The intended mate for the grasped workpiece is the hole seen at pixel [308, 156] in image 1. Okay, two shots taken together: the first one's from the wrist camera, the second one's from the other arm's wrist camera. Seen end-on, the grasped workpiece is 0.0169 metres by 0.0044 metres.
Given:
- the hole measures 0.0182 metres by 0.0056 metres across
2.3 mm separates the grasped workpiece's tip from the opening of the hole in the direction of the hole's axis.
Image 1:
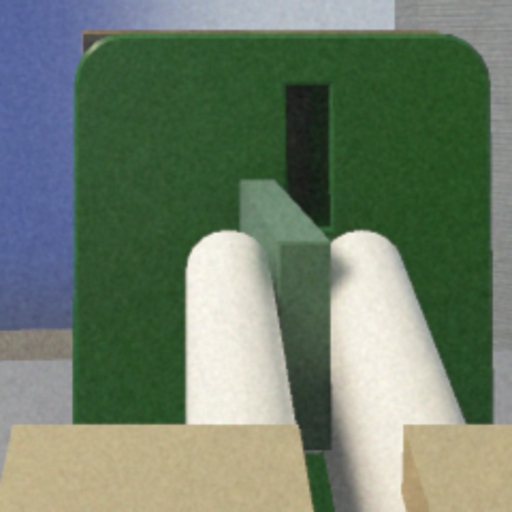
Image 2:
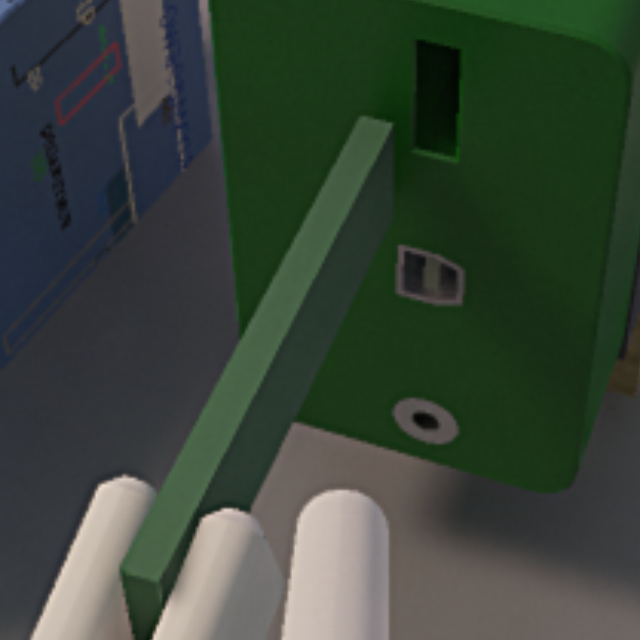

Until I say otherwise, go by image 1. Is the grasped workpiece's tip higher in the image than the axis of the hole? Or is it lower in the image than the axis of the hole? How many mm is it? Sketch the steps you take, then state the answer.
Tip at x=256, y=246, hole at x=308, y=156
Gap along the axis ≈ 2.3 mm
Pushed straight in, it lands at x=255, y=244
Its miss has a component of 88.0 px toward the bottom of the picture
Scale that way ≈ 7.83 px/mm
Offset = 88.0 / 7.83 = 11.2 mm
So: Lower, 11.2 mm
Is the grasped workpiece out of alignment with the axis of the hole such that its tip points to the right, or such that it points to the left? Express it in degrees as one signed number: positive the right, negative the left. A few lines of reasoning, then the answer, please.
Tip at x=256, y=246
50 mm back along its center line: x=286, y=308
If it were straight, that would be at x=286, y=308
The difference has a component of 0.0 px to the left
At about 10.61 px/mm, that's 0.0 / 10.61 = 0.0 mm
Its rear end leans asin(0.0 / 50) = 0° that way
So: 0
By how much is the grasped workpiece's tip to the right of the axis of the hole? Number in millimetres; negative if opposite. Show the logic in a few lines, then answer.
Tip at x=256, y=246, hole at x=308, y=156
Gap along the axis ≈ 2.3 mm
Pushed straight in, it lands at x=255, y=244
Its miss has a component of 52.9 px to the left
Scale that way ≈ 7.79 px/mm
Offset = 52.9 / 7.79 = 6.8 mm
So: -6.8
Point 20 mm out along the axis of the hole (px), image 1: x=323, y=166
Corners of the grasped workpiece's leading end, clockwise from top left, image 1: x=239, y=179, x=273, y=179, x=274, y=314, x=239, y=314
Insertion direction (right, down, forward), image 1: [0.00, 0.04, 1.00]
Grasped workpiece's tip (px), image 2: x=377, y=166
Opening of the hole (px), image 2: x=436, y=102
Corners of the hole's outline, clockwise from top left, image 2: x=415, y=41, x=460, y=51, x=455, y=160, x=413, y=150
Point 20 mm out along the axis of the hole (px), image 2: x=381, y=213
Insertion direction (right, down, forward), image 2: [0.34, -0.69, 0.64]
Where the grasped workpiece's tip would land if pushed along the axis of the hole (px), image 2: x=383, y=154
